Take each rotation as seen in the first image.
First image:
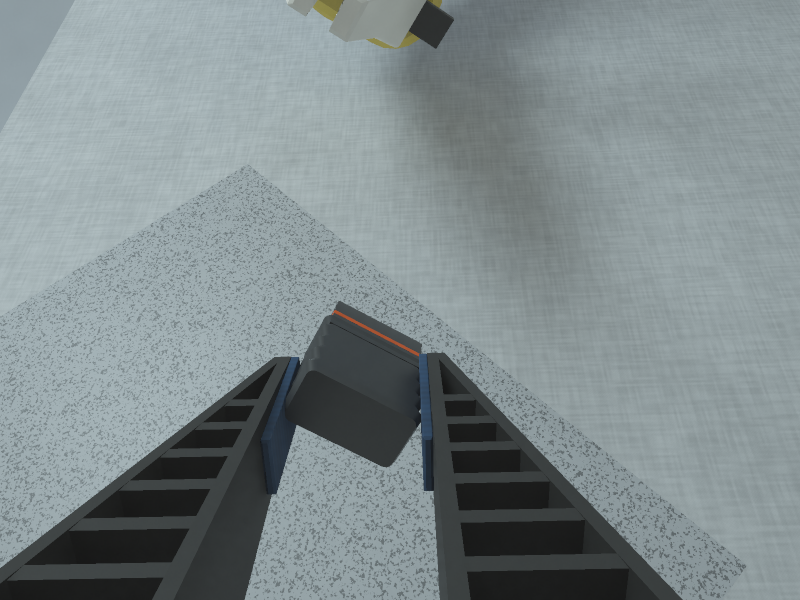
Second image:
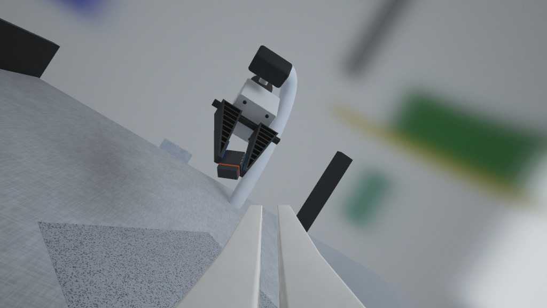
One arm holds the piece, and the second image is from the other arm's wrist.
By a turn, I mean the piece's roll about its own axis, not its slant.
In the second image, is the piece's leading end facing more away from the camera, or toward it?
Toward

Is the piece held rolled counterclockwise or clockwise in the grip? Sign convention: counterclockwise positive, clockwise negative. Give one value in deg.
-30.4

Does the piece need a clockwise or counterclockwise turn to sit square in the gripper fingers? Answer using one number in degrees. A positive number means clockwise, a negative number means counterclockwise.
-30.4

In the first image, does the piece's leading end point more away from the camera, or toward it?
Away
